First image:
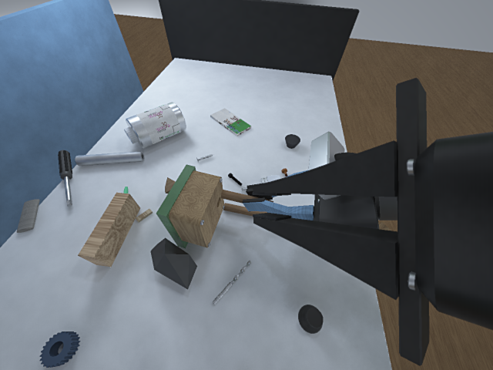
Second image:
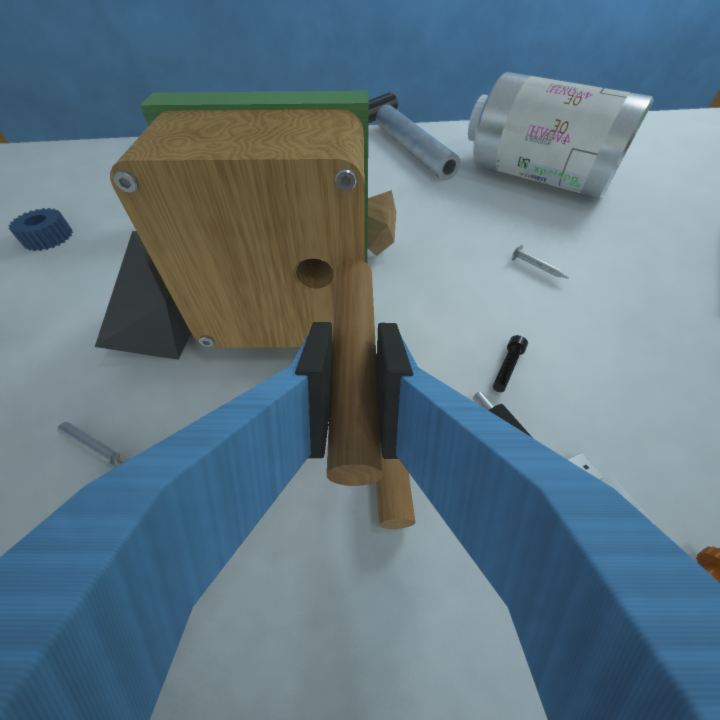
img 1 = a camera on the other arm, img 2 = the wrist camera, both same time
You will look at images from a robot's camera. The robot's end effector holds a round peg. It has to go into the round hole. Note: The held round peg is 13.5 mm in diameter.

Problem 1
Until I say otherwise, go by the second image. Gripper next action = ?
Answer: Move the round peg 14.4 mm to the left and 2.5 mm away from the viewer. Then guide it straight in.
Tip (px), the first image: [222, 193]
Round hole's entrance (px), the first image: [218, 202]
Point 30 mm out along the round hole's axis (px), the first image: [238, 207]
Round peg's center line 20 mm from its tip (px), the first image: [235, 196]
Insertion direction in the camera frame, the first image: [-0.96, -0.23, 0.13]
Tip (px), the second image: [353, 274]
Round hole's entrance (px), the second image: [314, 275]
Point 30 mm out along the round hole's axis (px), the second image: [307, 335]
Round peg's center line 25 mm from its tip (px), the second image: [353, 322]
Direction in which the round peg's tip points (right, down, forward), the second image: [-0.01, -0.78, 0.63]
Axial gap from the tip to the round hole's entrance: 0.3 mm
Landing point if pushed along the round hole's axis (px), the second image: [353, 273]
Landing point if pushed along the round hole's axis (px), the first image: [222, 193]

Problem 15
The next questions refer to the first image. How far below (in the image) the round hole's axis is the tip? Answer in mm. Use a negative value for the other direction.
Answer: -12.9

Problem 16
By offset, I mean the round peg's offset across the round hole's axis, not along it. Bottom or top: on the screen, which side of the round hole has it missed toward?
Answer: top
